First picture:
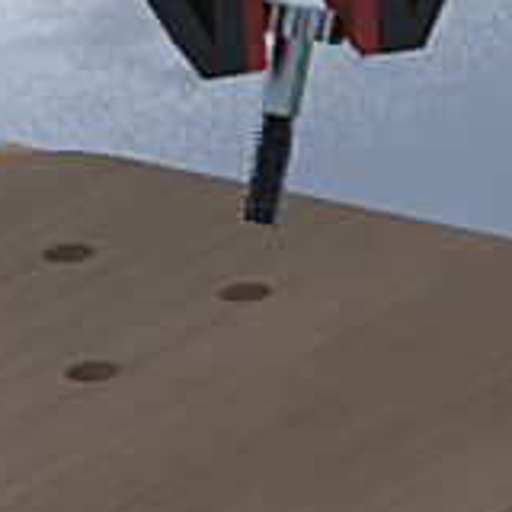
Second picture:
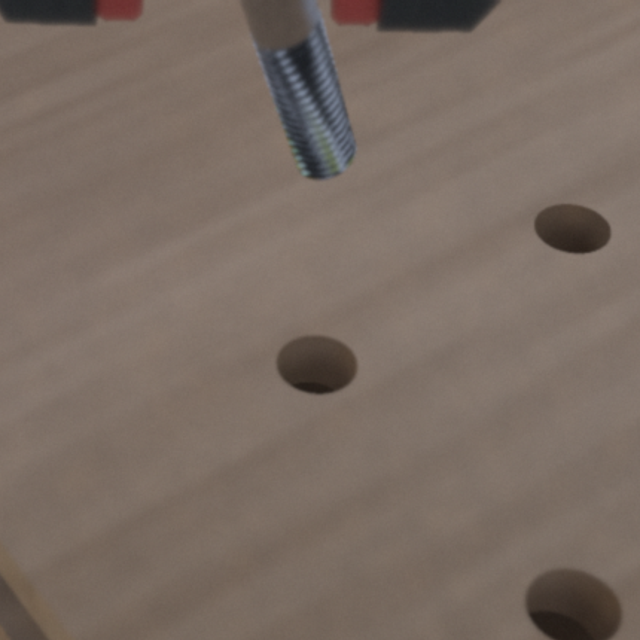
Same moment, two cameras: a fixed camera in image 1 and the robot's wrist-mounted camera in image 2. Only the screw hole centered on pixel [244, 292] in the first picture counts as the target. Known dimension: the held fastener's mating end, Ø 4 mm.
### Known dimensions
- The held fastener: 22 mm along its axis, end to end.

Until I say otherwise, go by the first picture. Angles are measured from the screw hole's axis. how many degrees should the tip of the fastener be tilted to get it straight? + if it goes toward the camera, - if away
-15°
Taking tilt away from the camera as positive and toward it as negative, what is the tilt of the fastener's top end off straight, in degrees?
+15°
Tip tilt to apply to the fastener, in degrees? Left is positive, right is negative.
-16°
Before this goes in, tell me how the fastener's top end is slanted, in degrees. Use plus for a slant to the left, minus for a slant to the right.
-16°
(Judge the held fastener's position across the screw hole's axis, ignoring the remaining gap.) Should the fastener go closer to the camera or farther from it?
Farther
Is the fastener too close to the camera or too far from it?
Too close
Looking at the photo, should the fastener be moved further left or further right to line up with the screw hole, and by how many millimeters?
Further left, 1.9 mm
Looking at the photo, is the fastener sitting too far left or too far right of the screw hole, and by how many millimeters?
Too far right, 1.9 mm
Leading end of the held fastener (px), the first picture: [258, 224]
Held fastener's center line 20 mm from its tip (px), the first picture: [296, 24]
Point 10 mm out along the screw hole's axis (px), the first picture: [236, 199]
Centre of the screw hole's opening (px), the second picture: [316, 364]
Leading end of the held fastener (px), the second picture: [326, 156]
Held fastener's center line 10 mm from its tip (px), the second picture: [289, 37]
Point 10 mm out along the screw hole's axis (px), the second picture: [335, 245]
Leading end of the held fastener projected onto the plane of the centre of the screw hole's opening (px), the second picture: [309, 278]
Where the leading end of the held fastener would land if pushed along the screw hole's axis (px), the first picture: [266, 319]
